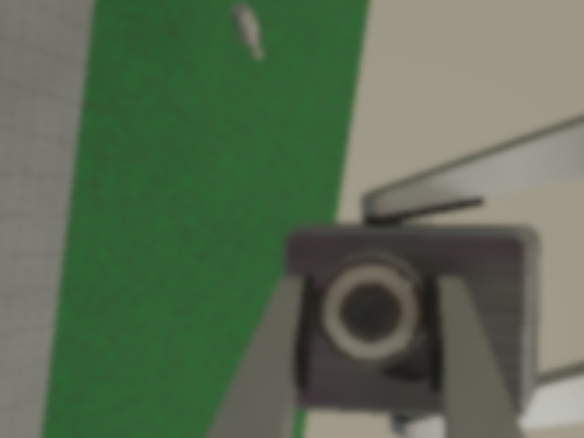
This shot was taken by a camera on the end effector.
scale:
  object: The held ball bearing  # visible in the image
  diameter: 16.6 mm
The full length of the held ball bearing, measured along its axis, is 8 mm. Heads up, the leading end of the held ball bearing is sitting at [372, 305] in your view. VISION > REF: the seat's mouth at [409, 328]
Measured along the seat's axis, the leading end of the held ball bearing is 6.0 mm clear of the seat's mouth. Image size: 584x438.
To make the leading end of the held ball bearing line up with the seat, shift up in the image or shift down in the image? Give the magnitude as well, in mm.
Down, 4.2 mm
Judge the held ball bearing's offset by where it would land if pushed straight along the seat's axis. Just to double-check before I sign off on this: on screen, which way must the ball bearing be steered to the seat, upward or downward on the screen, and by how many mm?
Downward, 4.2 mm
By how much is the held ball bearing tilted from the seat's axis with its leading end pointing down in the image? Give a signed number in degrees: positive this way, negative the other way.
-0.6
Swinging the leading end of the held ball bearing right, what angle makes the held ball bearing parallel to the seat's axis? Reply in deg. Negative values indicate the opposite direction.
+11.4
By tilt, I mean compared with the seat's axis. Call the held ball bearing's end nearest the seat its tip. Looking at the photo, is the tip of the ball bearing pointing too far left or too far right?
It's pointing too far left.
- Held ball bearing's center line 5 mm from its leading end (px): [371, 309]
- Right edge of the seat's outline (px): [463, 329]
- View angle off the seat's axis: 13.5°
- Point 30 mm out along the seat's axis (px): [365, 358]
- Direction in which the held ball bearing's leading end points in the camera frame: [0.02, -0.17, 0.99]
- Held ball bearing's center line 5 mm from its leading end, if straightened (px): [364, 309]
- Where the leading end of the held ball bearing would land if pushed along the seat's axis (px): [380, 301]
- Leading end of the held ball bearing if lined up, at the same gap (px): [401, 333]
